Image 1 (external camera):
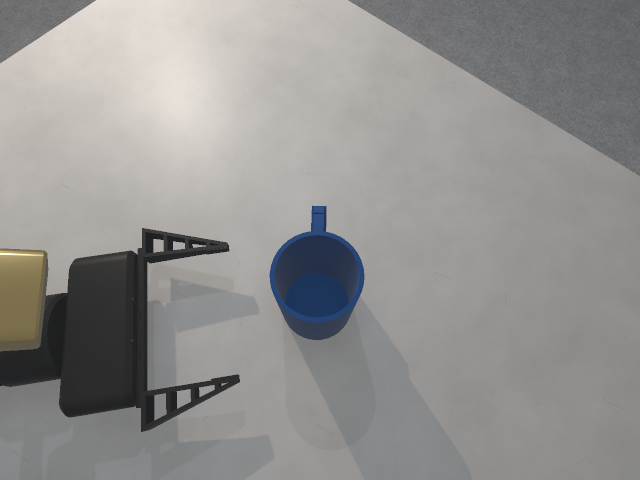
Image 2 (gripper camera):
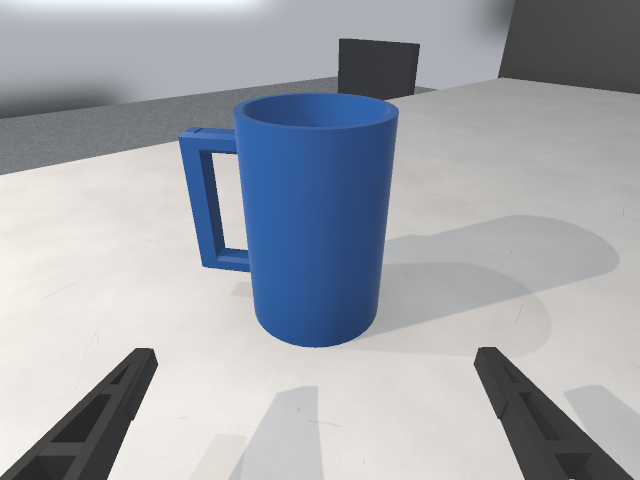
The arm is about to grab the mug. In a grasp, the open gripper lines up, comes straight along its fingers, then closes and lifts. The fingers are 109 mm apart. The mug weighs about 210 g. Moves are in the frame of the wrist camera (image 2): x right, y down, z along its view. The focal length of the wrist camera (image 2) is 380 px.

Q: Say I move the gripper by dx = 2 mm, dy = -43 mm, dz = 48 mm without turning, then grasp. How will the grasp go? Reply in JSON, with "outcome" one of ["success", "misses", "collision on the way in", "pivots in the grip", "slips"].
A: {"outcome": "success"}

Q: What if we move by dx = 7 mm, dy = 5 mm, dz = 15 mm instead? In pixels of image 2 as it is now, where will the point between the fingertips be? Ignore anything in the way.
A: [334, 357]

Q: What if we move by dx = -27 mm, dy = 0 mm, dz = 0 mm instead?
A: [236, 355]
